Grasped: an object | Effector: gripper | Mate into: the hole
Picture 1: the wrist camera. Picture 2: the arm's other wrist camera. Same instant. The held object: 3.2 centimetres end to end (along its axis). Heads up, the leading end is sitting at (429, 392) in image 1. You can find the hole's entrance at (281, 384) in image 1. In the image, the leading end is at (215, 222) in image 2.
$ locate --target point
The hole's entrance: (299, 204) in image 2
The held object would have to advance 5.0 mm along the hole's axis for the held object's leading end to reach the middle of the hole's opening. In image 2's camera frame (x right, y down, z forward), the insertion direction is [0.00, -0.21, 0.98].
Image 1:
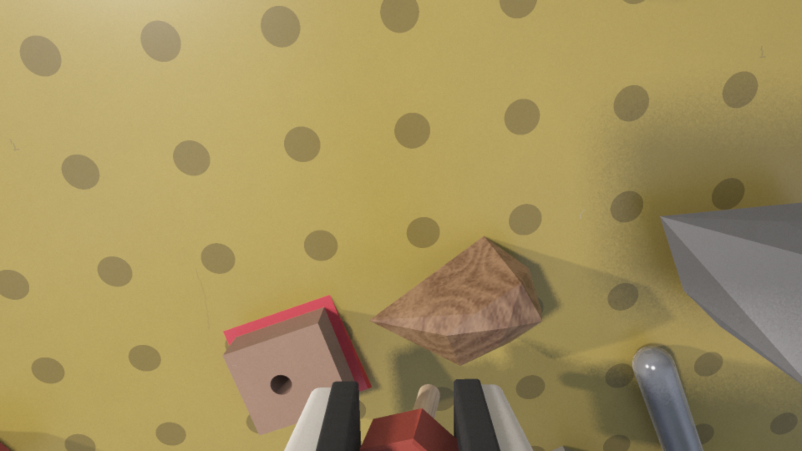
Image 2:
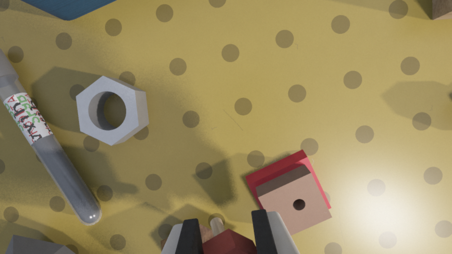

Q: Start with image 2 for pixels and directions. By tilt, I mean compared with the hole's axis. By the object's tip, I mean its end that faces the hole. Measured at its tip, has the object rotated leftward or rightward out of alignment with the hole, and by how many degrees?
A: Leftward, 11°
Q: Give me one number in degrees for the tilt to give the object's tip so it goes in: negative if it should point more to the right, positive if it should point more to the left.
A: -11°
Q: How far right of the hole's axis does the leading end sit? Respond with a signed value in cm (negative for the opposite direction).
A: -3.46
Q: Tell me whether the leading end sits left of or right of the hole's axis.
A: Left
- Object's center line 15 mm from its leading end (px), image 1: (418, 431)
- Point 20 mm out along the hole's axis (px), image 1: (259, 435)
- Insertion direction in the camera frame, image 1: [0.00, -0.21, 0.98]
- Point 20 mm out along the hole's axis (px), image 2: (312, 231)
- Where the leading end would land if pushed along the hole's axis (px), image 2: (216, 216)
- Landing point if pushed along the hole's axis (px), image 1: (428, 381)
